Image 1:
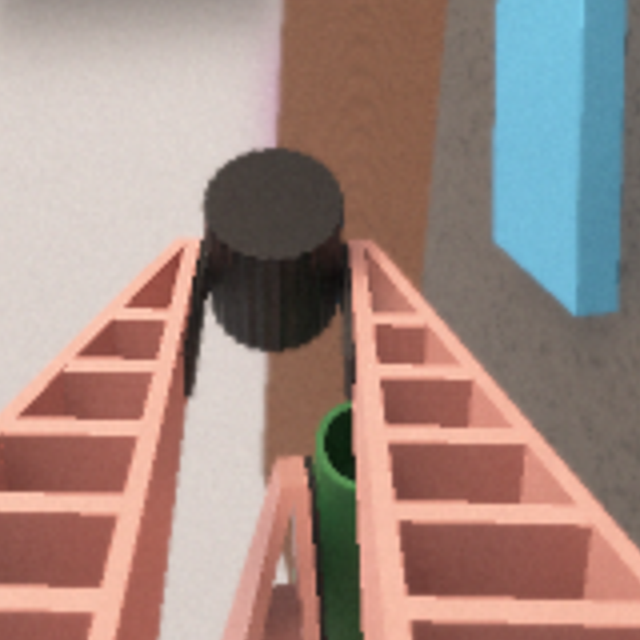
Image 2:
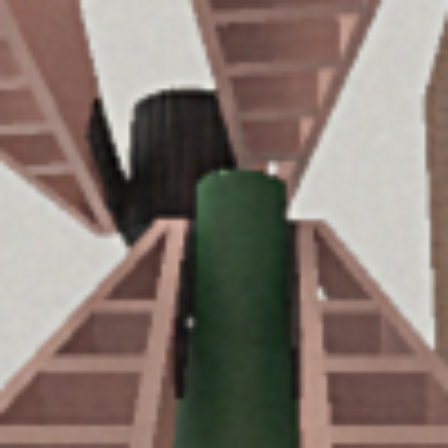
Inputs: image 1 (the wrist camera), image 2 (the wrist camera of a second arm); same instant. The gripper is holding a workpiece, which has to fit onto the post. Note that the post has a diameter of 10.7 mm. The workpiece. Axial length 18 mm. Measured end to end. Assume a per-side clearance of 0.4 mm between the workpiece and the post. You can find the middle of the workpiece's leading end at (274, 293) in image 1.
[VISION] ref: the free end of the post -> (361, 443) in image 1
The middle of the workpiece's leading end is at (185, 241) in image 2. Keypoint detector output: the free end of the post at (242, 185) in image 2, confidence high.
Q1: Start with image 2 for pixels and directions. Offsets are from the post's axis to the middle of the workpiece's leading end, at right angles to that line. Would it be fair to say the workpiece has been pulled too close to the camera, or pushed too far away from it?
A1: pushed

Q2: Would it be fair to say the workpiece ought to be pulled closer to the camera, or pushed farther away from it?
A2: pulled

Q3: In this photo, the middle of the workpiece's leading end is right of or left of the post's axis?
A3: Left

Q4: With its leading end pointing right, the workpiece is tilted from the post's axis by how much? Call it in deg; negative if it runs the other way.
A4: 0
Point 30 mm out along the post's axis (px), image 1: (375, 282)
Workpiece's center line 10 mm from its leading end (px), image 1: (273, 244)
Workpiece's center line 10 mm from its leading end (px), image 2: (189, 169)
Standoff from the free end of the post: 0.2 mm
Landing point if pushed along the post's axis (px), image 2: (185, 242)
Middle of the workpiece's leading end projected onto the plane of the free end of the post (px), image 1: (274, 293)
